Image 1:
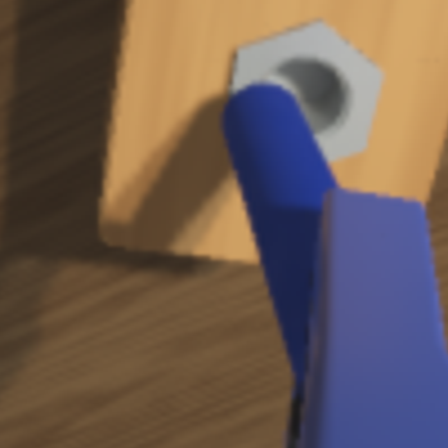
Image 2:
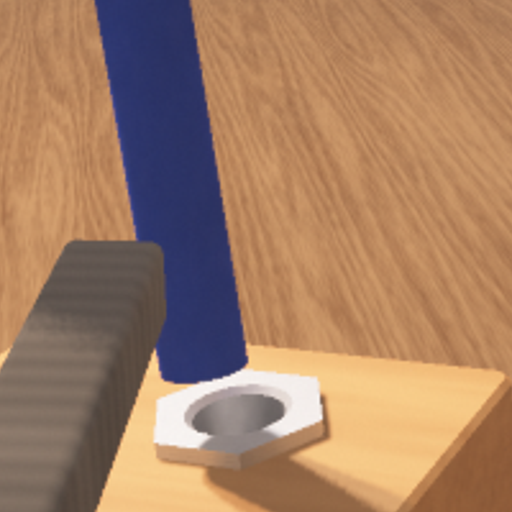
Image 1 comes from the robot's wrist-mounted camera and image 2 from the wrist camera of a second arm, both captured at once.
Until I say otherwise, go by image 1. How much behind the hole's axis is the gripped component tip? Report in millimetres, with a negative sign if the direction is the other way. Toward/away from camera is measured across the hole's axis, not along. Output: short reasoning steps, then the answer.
Image 1: tip at (261, 120), hole at (303, 101)
Image 2: tip at (204, 368), hole at (238, 409)
Let g be the gap along the axis, d the offset away from image 1's camera, and s the offset to the right in image 1
s ≈ -7.4 mm
In image 1 it looks 1.9 mm out along the axis: 0.38 g + 0.92 d + 0.05 s = 1.9
In image 2 it looks 6.9 mm out along the axis: 0.9 g - 0.12 d + 0.43 s = 6.9
Solving: g = 10.9 mm, d = -2.0 mm
Answer: -2.0

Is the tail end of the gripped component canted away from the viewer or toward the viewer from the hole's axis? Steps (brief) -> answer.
If it were straight, the gripped component would be seen about 23° from end-on
It's seen about 21° from end-on
Its tail end leans 23 - 21 = 2° toward the viewer, so its tip points away from the viewer
Answer: Toward

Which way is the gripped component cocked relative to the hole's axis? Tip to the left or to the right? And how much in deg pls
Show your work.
Tip at (261, 120)
30 mm back along its center line: (289, 192)
If it were straight, that would be at (268, 203)
The difference has a component of 22.9 px to the right
At about 7.13 px/mm, that's 22.9 / 7.13 = 3.2 mm
Its tail end leans asin(3.2 / 30) = 6° that way, so its tip points to the left
Answer: Left, 6°

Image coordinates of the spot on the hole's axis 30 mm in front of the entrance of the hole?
(316, 175)

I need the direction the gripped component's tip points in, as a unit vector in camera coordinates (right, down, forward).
[-0.21, -0.50, 0.84]

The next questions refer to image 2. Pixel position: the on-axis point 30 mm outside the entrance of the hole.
(211, 231)

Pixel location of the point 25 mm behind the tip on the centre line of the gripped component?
(177, 207)

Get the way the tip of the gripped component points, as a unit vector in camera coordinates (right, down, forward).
[0.12, 0.96, 0.25]

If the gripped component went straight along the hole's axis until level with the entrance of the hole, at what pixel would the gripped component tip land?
(214, 432)

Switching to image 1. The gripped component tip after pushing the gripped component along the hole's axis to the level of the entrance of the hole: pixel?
(259, 95)
